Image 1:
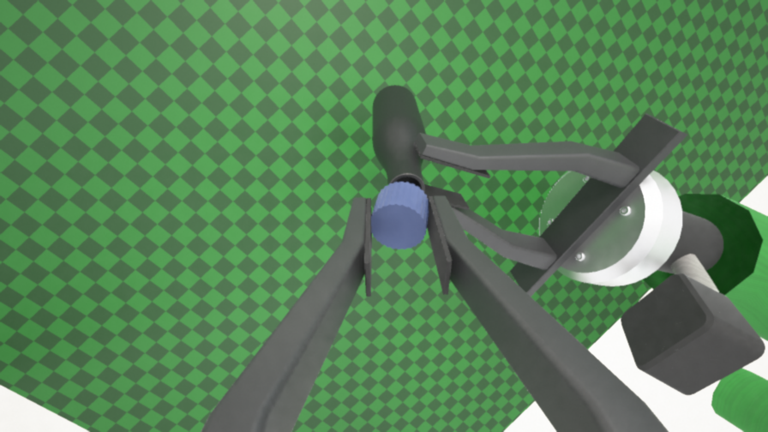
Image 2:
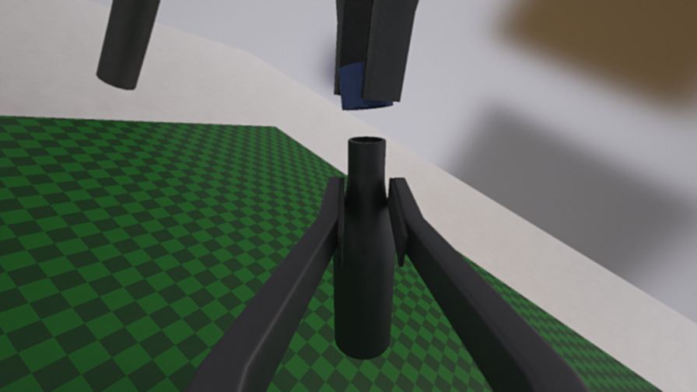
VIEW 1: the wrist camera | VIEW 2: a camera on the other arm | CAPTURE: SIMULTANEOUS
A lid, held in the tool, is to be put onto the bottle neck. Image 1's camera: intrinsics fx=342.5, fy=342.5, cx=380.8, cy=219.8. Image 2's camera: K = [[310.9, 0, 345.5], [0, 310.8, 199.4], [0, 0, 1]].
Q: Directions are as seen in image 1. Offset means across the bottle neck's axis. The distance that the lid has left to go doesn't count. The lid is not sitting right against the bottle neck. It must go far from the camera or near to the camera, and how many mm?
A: Far from the camera, by 1.3 mm.
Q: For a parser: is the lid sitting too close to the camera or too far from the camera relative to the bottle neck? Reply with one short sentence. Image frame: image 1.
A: It is too close to the camera.
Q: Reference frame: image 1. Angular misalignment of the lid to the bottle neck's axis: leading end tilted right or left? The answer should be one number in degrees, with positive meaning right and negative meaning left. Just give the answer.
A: 11
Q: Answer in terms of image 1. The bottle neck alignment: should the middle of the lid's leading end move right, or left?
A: Right
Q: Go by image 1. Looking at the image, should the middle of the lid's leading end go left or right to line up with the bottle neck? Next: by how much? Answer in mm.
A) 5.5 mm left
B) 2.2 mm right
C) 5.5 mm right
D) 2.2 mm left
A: B
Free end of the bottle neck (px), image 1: (406,190)
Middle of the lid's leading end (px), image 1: (402,204)
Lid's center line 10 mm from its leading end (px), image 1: (399,220)
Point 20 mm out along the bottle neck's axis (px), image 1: (410,219)
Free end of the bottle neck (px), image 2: (367,139)
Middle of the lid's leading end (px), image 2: (367,107)
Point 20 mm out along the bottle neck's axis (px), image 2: (368,84)
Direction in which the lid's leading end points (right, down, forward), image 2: [0.08, 0.98, 0.20]
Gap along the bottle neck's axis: 11.7 mm
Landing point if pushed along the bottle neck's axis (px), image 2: (366,138)
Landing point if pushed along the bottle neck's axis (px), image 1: (400,188)
